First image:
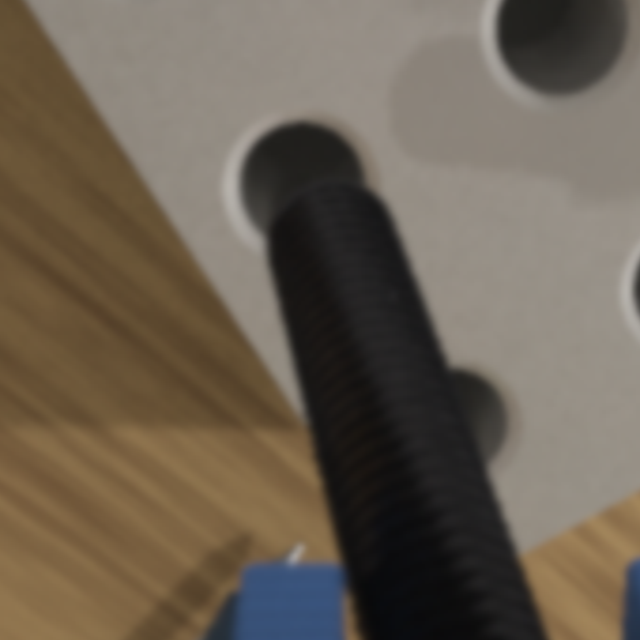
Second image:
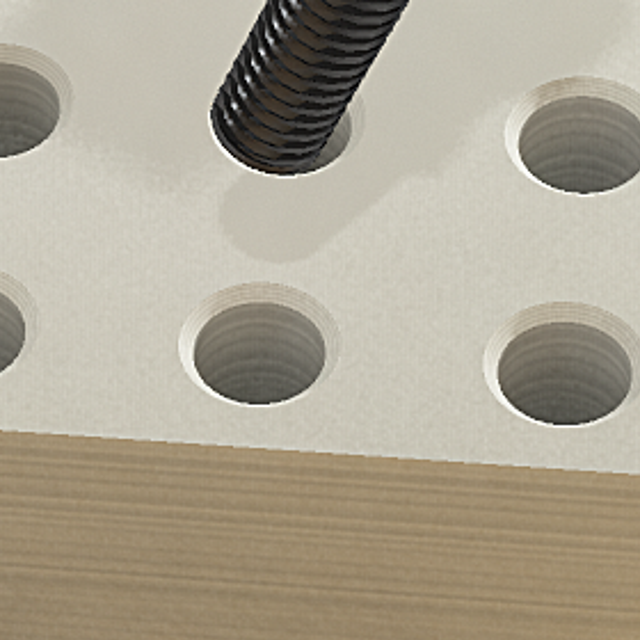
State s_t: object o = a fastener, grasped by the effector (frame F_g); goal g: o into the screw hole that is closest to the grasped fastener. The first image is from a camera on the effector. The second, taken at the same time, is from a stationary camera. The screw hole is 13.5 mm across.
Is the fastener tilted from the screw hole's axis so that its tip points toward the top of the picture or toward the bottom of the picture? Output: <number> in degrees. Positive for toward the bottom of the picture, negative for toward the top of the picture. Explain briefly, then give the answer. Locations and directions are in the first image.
Tip at (330, 237)
50 mm back along its center line: (450, 634)
If it were straight, that would be at (326, 436)
The difference has a component of 216.8 px toward the bottom of the picture
At about 14.85 px/mm, that's 216.8 / 14.85 = 14.6 mm
Its rear end leans asin(14.6 / 50) = 17° that way, so its tip points toward the top of the picture
=> -17
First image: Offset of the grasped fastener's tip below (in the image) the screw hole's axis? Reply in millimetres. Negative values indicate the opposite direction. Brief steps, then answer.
Tip at (330, 237), screw hole at (302, 190)
Gap along the axis ≈ 28.6 mm
Pushed straight in, it lands at (331, 172)
Its miss has a component of 18.0 px toward the top of the picture
Scale that way ≈ 9.84 px/mm
Offset = 18.0 / 9.84 = 1.8 mm
=> -1.8
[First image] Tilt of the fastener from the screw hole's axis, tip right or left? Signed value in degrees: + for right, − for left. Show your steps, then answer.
Tip at (330, 237)
50 mm back along its center line: (450, 634)
If it were straight, that would be at (326, 436)
The difference has a component of 126.5 px right
At about 16.22 px/mm, that's 126.5 / 16.22 = 7.8 mm
Its rear end leans asin(7.8 / 50) = 9° that way, so its tip points left
=> -9
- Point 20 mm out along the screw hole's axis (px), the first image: (297, 235)
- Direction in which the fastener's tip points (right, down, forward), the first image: [-0.18, -0.68, 0.71]
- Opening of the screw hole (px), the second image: (259, 344)
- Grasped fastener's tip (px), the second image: (265, 128)
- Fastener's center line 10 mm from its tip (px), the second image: (300, 65)
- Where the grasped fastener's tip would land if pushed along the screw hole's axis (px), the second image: (262, 317)
